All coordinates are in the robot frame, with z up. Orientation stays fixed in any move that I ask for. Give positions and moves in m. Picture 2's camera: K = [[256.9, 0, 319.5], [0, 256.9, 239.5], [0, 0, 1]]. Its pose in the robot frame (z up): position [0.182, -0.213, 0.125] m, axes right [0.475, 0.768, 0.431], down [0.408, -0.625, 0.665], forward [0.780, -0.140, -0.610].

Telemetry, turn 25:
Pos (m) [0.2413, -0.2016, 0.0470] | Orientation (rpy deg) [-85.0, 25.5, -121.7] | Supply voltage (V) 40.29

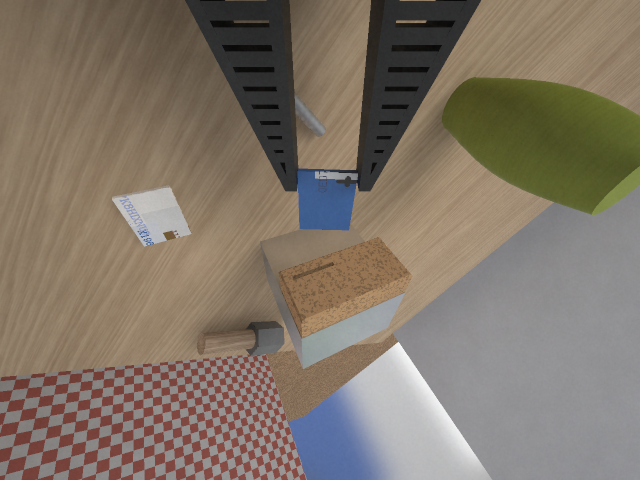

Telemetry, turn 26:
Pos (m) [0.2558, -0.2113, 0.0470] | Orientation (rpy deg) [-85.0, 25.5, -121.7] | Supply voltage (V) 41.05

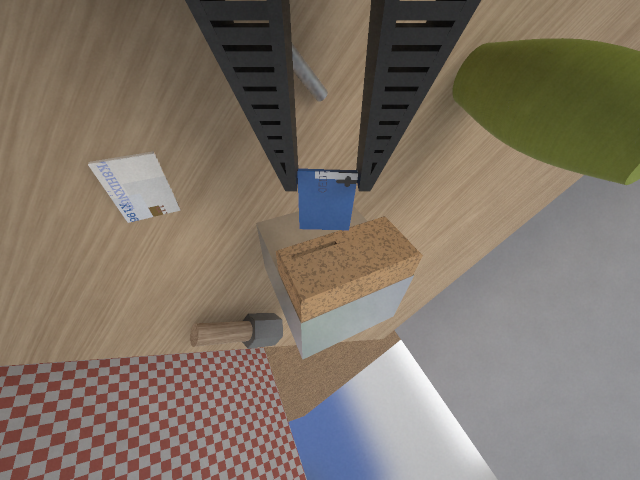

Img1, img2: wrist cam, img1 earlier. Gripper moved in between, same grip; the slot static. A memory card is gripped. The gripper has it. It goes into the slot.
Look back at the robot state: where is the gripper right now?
[0.2558, -0.2113, 0.0470]
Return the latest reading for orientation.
[-85.0, 25.5, -121.7]
